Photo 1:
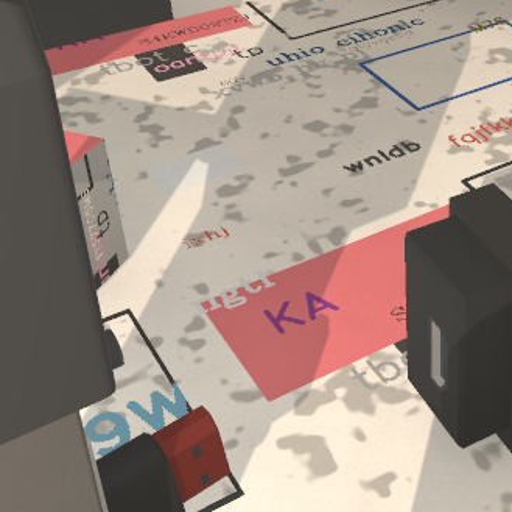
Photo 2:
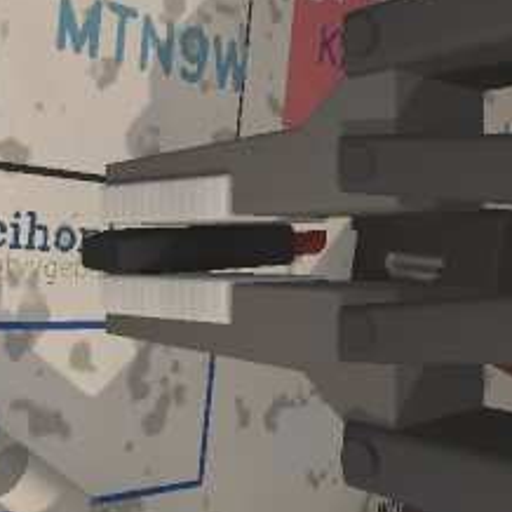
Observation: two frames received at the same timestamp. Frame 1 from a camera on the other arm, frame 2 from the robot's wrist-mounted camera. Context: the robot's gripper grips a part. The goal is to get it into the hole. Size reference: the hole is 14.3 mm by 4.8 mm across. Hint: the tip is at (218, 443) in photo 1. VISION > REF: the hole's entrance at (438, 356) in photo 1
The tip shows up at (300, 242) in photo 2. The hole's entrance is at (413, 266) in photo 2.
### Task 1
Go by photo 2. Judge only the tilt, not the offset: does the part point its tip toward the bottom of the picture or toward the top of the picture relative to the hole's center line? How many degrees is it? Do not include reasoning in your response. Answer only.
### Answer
Up, 9.6 deg
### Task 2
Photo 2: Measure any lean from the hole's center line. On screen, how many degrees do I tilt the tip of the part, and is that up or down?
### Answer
9.6°, down
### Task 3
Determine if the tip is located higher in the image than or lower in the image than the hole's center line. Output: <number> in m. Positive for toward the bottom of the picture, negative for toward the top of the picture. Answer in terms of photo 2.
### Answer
-0.001
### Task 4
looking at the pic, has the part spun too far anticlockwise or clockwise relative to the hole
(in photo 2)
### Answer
anticlockwise
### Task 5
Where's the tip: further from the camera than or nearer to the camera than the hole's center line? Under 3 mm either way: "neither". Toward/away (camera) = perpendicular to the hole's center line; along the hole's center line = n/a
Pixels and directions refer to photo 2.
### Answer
neither
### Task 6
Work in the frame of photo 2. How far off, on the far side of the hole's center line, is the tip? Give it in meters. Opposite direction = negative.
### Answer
-0.001
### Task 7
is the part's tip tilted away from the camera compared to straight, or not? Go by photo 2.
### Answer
no
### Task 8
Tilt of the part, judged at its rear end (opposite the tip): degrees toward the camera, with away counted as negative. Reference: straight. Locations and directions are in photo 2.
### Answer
-2.6°
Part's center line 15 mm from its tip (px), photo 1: (131, 496)
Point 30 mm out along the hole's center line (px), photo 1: (282, 422)
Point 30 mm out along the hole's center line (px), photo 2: (330, 251)
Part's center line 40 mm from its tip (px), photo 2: (130, 251)
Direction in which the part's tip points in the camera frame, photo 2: [0.80, -0.04, 0.60]
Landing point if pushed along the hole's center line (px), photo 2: (417, 265)
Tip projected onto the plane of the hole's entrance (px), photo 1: (436, 351)
